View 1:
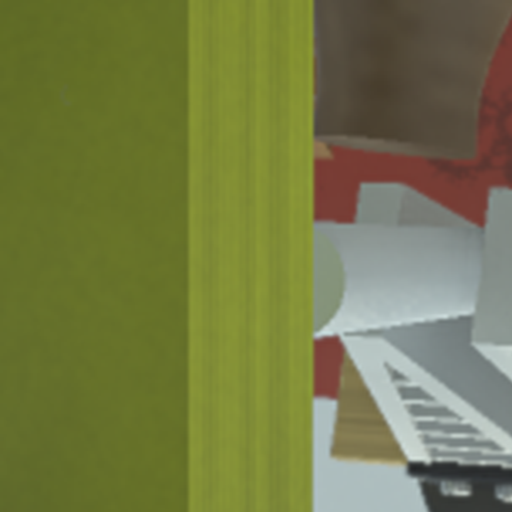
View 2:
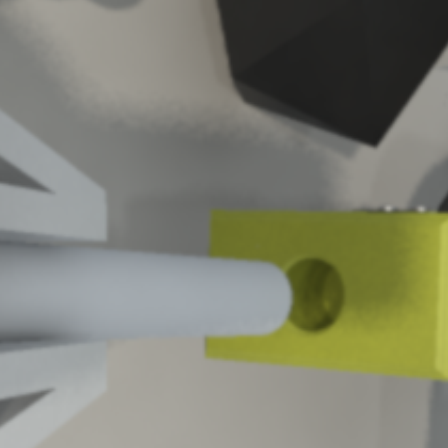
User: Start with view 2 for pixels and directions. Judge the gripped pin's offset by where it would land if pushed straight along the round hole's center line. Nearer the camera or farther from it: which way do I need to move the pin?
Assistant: Farther from it.
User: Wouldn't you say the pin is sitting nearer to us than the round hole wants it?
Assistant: Yes
